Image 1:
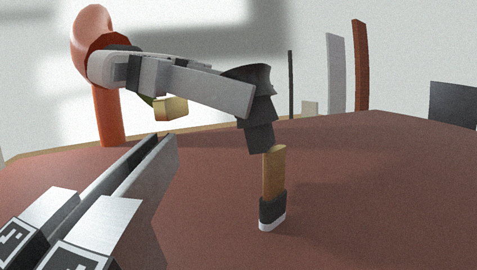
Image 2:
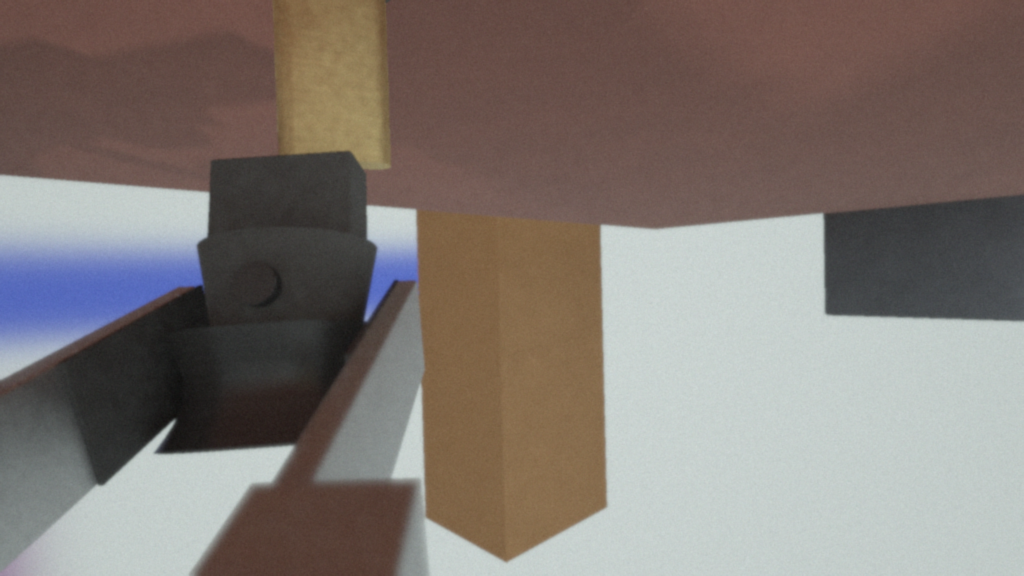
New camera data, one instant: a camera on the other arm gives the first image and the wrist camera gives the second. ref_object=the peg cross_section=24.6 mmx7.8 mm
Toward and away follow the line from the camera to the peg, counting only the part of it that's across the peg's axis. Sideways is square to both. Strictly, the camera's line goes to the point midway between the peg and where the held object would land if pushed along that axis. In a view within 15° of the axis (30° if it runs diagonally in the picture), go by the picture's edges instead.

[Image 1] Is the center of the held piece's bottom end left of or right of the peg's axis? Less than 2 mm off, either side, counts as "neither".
Left

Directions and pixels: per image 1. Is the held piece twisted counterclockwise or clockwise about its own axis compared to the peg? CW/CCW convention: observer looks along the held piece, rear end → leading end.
Counterclockwise

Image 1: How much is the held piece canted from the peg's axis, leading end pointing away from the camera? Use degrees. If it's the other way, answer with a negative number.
-5.7

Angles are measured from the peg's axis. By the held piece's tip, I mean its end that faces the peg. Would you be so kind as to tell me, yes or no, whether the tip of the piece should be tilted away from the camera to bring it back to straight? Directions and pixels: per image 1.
Yes

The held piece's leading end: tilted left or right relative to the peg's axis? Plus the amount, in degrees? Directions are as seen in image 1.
Right, 11.7°

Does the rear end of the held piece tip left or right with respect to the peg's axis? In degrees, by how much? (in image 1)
Left, 11.7°

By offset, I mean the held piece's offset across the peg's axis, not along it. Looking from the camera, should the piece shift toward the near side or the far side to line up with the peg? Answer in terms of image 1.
Far side

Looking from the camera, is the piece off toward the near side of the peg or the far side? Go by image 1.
Near side

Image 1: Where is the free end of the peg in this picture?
[274, 148]

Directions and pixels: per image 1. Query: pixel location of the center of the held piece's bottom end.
[263, 148]

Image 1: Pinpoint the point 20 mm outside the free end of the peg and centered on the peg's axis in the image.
[275, 122]

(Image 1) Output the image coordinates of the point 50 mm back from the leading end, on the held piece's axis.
[248, 81]

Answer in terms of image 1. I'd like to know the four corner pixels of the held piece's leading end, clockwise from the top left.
[249, 155], [261, 144], [276, 142], [266, 153]

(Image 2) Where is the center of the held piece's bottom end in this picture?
[292, 167]

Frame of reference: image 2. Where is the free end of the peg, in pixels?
[336, 163]

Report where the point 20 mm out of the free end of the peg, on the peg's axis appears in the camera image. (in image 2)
[339, 250]

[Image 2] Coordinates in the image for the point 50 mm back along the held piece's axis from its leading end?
[289, 401]

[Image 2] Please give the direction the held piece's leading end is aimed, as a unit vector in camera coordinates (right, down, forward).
[-0.07, -0.98, 0.20]

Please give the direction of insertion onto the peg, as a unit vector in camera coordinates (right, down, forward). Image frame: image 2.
[-0.03, -1.00, -0.02]

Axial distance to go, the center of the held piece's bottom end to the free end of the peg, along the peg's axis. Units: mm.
2.0 mm

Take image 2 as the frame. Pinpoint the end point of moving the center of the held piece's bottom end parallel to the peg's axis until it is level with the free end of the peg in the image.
[292, 157]

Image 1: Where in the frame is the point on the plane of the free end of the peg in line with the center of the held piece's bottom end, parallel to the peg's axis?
[263, 150]

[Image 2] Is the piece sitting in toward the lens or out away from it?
in

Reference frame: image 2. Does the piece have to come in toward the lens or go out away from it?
out
